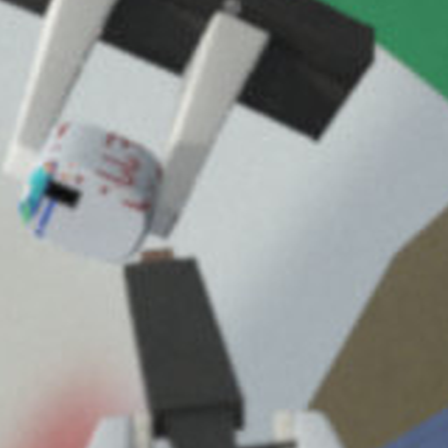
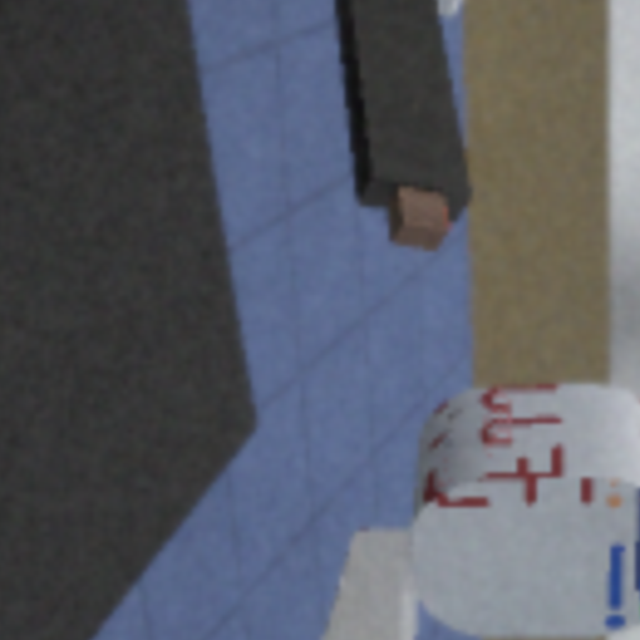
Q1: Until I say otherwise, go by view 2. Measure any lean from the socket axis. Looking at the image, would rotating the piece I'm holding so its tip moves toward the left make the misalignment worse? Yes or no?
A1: No
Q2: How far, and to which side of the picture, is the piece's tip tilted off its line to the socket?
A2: 9° to the right
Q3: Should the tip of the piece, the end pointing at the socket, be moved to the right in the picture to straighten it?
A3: No
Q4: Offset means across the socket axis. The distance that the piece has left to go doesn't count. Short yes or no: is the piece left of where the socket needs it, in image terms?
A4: Yes
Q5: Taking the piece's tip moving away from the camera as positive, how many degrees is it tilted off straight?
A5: 20°
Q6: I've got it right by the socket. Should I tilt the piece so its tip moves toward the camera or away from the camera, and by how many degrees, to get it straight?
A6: Tip toward the camera, 20°
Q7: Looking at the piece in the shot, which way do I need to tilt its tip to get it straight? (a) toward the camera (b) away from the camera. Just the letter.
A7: a
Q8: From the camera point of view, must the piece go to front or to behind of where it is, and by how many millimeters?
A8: To behind, 11.2 mm
